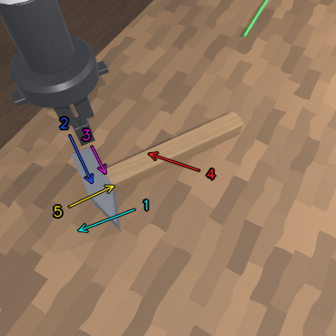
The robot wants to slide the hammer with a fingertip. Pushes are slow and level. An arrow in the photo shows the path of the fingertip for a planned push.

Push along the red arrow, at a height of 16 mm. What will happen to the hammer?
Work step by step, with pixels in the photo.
The push goes from (199, 170) to (149, 153).
In the photo, it goes mostly left.
The center of mass is at (106, 179).
The push's line passes above the center of mass.
Pushing left, above the center of mass, turns it counterclockwise.
Answer: It slides, and turns counterclockwise by about 25° (seen from above).
